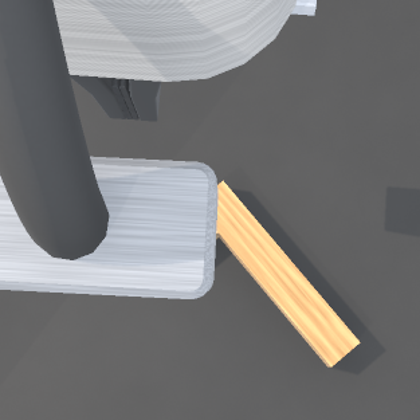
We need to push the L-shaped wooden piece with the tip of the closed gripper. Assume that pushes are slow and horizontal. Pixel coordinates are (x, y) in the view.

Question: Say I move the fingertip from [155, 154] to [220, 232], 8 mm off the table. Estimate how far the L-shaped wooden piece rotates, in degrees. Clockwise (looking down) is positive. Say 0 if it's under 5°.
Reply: 0
